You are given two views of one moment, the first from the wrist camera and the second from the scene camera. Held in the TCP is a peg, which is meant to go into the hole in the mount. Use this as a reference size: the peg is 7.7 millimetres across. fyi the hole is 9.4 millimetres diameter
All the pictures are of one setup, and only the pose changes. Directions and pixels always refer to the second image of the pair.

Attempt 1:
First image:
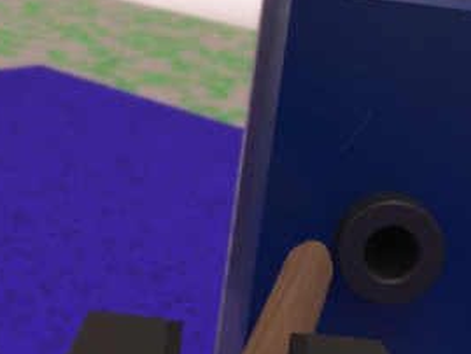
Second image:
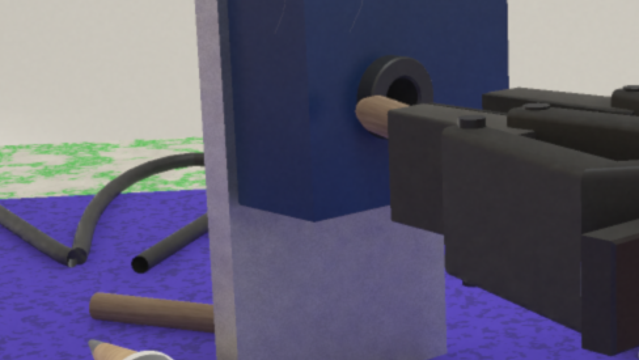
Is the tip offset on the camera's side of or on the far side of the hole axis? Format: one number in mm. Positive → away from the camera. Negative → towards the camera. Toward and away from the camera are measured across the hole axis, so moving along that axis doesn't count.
-13.6

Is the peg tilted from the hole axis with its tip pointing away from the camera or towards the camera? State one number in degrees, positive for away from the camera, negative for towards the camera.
14.4
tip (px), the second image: [367, 110]
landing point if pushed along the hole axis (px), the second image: [354, 108]

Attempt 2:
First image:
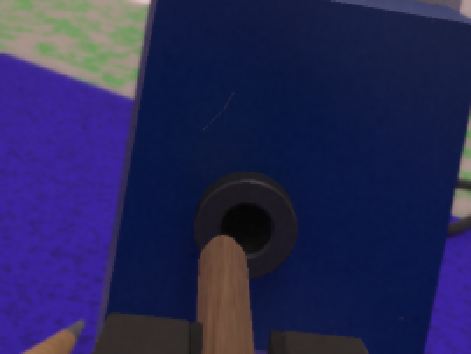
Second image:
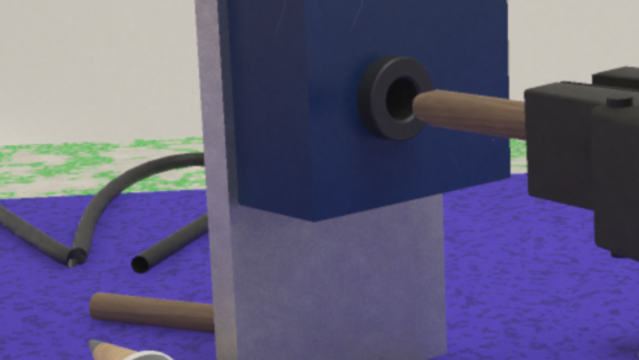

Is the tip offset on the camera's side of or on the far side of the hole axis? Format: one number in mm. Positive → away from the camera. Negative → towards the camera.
-4.3

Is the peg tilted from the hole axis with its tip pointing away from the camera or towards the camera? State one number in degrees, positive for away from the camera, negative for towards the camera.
0.0
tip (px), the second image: [421, 106]
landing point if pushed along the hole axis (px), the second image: [388, 101]

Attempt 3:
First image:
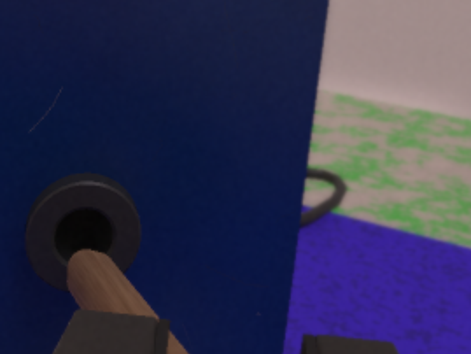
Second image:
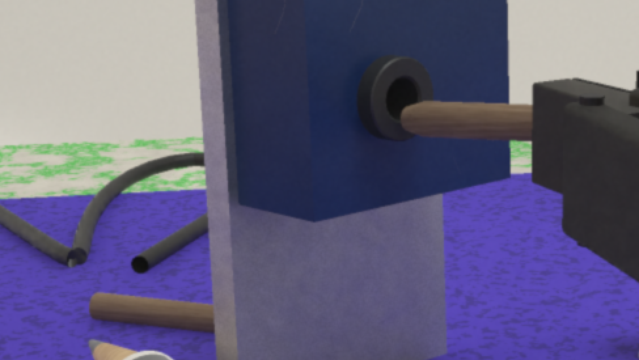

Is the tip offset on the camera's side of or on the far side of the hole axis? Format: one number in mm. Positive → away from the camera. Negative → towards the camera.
1.4

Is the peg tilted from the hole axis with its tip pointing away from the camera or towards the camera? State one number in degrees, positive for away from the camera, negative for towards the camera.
-11.5
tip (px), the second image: [407, 118]
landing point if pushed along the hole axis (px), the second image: [405, 118]
